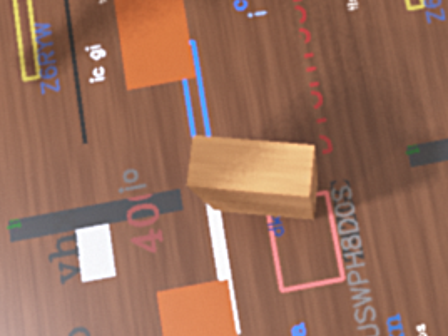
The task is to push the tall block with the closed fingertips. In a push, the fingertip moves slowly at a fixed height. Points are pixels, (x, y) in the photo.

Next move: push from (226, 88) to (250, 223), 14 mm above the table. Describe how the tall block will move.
It slides, and turns counterclockwise by about 70° (seen from above).
